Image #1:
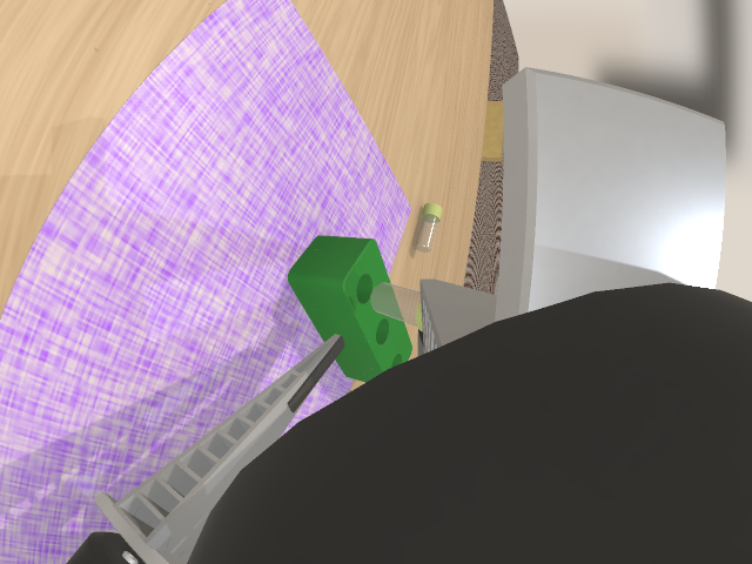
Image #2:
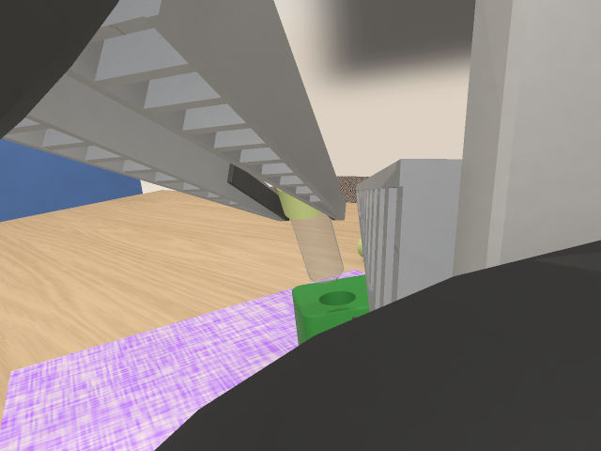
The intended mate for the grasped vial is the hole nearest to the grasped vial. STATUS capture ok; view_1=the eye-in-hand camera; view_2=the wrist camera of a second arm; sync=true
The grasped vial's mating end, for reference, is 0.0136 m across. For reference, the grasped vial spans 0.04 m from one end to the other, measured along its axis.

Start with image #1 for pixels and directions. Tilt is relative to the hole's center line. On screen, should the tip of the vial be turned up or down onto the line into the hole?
down

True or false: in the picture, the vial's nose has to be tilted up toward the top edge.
False

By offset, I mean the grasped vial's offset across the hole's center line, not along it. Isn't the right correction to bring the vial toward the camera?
No

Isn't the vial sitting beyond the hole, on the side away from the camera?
No

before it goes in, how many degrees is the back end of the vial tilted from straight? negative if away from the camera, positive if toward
+20°

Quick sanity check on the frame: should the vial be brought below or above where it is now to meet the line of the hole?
Above

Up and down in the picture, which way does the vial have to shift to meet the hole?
Up

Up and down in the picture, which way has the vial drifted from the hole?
Down
